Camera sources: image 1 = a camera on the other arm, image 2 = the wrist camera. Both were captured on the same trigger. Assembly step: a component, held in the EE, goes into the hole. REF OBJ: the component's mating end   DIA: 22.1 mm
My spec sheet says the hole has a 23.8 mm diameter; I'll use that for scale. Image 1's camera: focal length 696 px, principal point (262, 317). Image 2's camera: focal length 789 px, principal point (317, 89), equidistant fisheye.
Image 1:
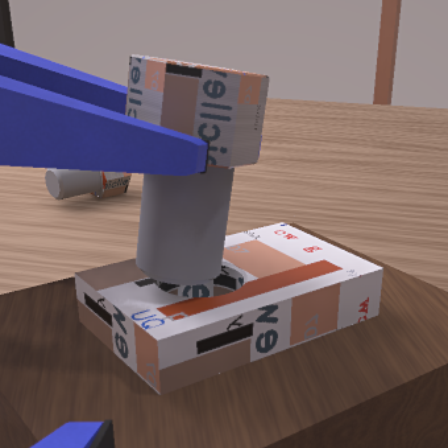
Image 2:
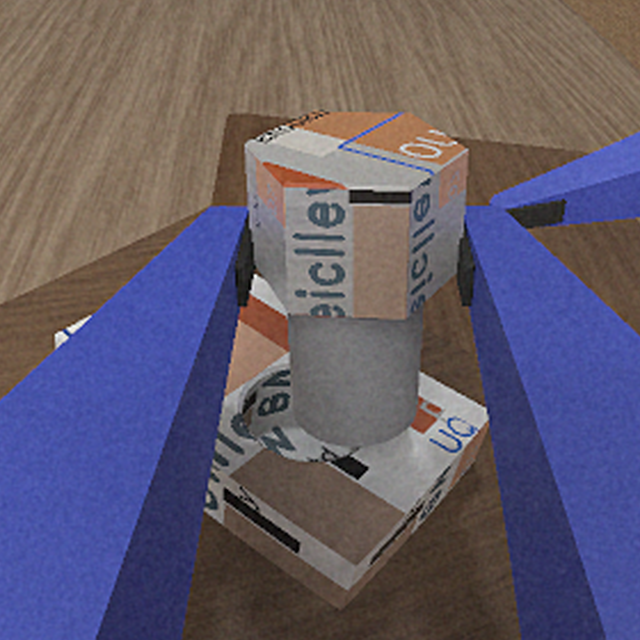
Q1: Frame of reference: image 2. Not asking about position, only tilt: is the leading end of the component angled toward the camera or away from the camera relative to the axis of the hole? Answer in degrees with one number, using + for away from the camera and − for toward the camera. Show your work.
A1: If it were straight, the component would be seen about 44° from end-on
It's seen about 48° from end-on
Its top leans 48 - 44 = 4° away from the camera, so its leading end points toward the camera
So: -4
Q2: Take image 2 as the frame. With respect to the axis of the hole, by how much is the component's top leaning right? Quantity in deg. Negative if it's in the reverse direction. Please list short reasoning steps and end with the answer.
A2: Leading end at (354, 412)
50 mm back along its center line: (355, 155)
If it were straight, that would be at (411, 171)
The difference has a component of 58.9 px left
At about 6.87 px/mm, that's 58.9 / 6.87 = 8.6 mm
Its top leans asin(8.6 / 50) = 10° that way, so its leading end points right
So: -10
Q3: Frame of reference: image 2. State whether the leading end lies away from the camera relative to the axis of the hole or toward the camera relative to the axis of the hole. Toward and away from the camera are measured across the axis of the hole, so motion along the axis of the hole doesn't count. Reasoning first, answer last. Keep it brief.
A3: Image 2: leading end at (354, 412), hole at (307, 409)
Image 1: leading end at (177, 273), hole at (200, 277)
Let g be the gap along the axis, d the offset away from image 2's camera, and s the offset to the right in image 2
s ≈ 8.4 mm
In image 2 it looks 1.0 mm out along the axis: 0.69 g + 0.72 d - 0.03 s = 1.0
In image 1 it looks 0.9 mm out along the axis: 0.91 g - 0.2 d - 0.35 s = 0.9
Solving: g = 3.8 mm, d = -1.9 mm
So: Toward
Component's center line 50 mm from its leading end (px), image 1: (200, 73)
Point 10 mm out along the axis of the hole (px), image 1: (199, 242)
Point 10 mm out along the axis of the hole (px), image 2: (315, 371)
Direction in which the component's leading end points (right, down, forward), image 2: [0.02, 0.95, 0.31]
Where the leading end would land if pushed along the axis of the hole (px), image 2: (351, 426)
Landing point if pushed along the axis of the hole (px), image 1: (178, 287)
